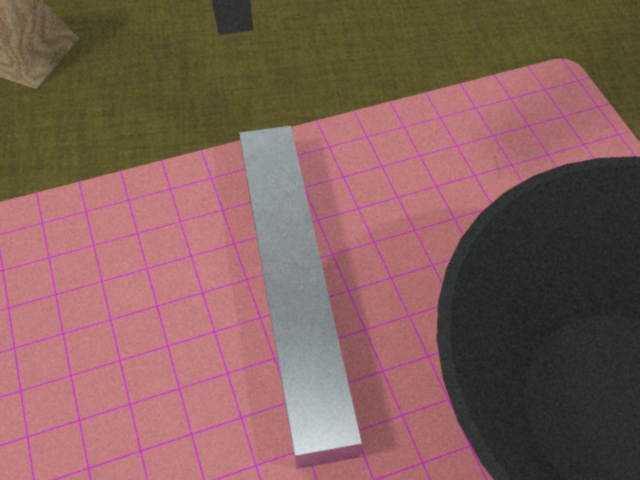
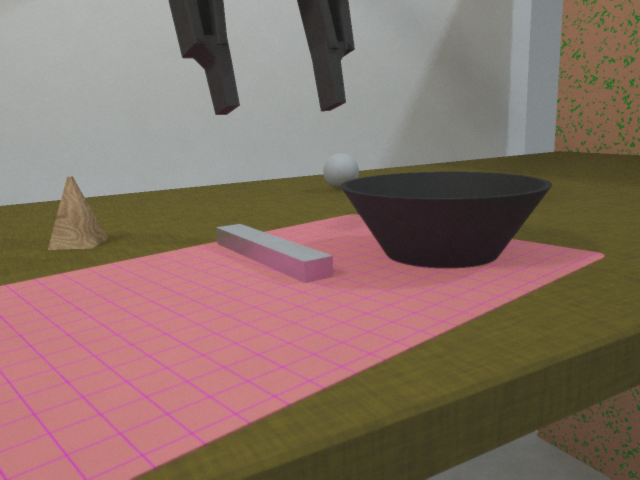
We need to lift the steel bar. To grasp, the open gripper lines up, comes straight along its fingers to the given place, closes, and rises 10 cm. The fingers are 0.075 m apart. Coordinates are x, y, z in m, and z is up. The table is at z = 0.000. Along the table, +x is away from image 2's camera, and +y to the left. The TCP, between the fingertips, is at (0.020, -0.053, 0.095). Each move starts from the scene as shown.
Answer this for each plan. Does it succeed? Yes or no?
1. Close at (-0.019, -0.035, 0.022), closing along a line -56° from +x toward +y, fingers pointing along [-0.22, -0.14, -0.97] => No
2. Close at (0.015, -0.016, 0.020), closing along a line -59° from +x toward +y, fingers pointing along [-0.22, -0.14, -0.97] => No
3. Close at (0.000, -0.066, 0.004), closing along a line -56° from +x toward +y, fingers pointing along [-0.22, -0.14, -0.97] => No
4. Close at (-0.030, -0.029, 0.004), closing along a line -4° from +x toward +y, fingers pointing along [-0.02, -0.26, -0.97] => No
